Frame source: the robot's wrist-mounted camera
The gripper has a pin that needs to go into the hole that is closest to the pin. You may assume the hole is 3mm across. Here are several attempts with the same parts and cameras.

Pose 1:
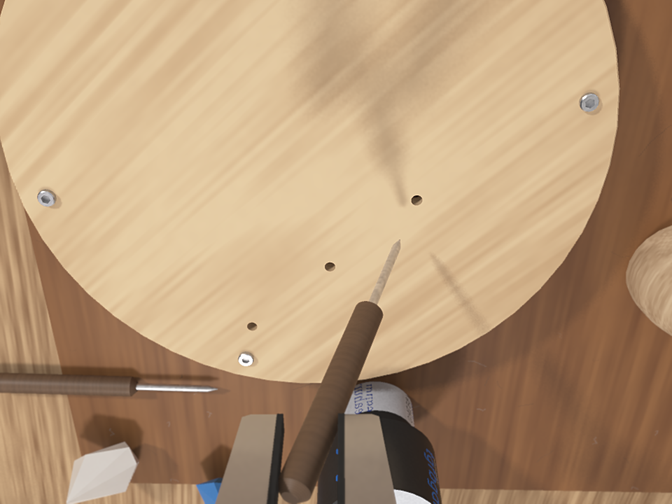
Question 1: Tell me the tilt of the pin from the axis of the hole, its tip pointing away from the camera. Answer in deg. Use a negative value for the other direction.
-3
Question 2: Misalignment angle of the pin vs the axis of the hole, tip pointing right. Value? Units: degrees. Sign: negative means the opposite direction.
19
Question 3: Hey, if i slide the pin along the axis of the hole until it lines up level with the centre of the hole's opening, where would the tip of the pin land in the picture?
(397,223)

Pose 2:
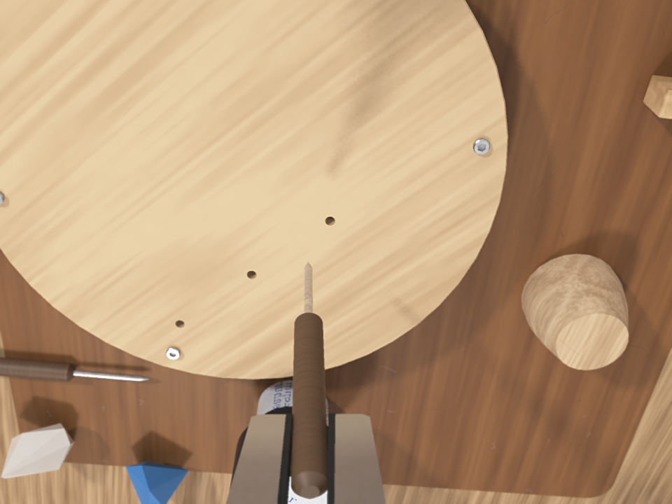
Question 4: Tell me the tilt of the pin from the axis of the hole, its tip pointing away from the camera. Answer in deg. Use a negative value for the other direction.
2
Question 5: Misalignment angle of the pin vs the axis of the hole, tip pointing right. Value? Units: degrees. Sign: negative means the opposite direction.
-2
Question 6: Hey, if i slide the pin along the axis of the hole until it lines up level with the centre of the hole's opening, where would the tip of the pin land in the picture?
(311,220)
